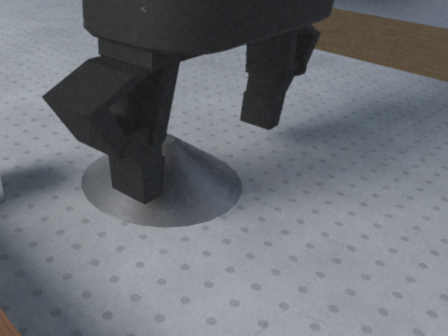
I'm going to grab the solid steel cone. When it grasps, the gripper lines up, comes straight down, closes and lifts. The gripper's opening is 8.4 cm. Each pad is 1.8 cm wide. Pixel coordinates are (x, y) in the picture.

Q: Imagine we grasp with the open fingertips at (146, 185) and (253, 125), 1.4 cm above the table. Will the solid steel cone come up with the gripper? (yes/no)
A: no
